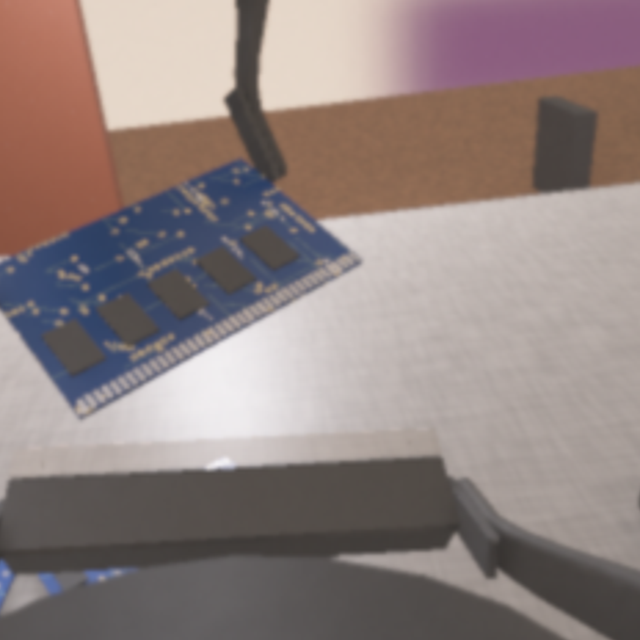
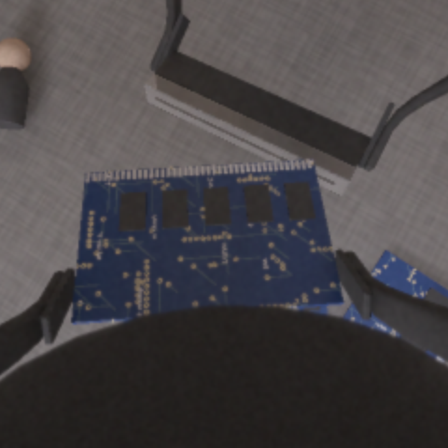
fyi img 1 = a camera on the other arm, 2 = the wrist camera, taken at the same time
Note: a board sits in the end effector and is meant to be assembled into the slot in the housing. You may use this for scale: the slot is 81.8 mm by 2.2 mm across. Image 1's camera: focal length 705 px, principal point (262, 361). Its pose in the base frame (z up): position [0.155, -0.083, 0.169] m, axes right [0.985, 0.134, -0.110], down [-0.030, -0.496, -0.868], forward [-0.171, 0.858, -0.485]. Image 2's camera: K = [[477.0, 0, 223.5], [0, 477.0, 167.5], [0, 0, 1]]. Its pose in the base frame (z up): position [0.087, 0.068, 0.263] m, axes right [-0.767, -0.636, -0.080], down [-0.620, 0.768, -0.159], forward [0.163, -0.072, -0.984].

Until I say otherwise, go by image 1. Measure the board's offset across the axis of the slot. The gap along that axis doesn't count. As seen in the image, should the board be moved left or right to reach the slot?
Left

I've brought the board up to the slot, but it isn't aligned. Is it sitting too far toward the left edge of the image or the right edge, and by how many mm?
The right edge, 3.1 mm

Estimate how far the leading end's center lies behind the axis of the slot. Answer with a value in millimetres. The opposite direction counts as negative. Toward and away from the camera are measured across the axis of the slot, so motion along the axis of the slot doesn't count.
-10.7

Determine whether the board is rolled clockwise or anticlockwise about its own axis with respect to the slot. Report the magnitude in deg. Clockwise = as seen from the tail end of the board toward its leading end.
2° anticlockwise

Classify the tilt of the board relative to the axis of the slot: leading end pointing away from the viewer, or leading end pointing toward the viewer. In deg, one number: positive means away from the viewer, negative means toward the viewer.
1

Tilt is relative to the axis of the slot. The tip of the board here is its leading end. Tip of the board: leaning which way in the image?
Right
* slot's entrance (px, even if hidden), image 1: (228, 450)
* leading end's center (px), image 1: (235, 332)
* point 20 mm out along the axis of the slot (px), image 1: (225, 378)
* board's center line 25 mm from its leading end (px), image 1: (175, 271)
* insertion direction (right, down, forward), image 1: [0.07, 0.79, -0.61]
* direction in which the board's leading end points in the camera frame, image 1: [0.61, 0.64, -0.47]
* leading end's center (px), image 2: (200, 166)
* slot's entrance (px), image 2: (239, 138)
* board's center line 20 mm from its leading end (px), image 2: (203, 216)
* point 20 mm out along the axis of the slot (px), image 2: (214, 175)
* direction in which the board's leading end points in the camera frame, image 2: [-0.08, -0.84, 0.54]
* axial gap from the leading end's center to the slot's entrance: 25.1 mm
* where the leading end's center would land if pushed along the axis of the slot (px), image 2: (234, 118)
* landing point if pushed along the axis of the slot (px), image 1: (241, 423)
